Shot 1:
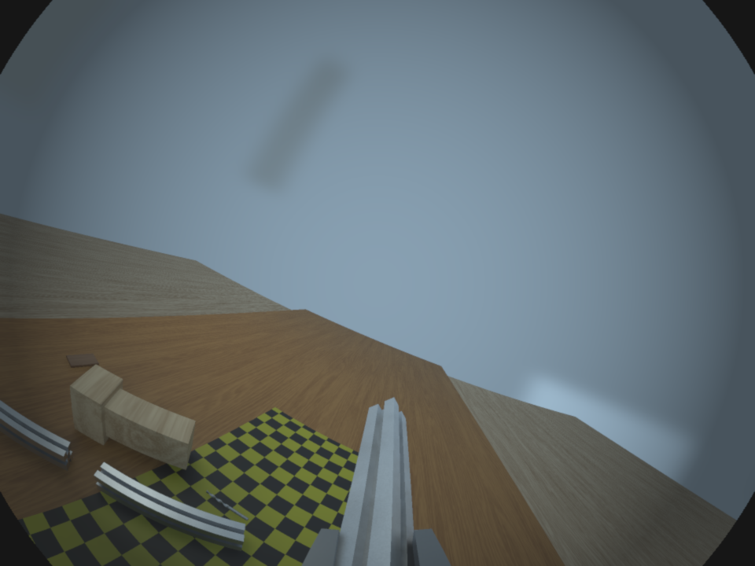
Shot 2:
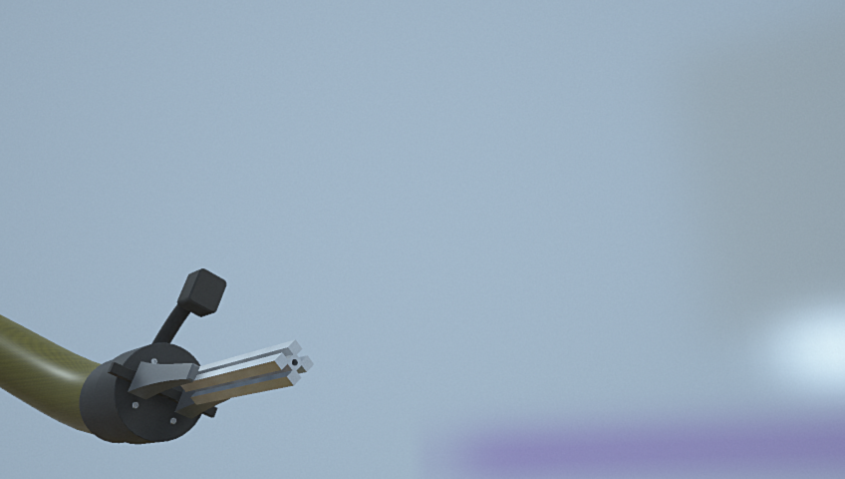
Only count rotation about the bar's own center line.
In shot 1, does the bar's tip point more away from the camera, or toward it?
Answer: Away

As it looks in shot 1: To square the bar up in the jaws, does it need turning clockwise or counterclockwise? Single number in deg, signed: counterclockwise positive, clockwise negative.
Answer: -26
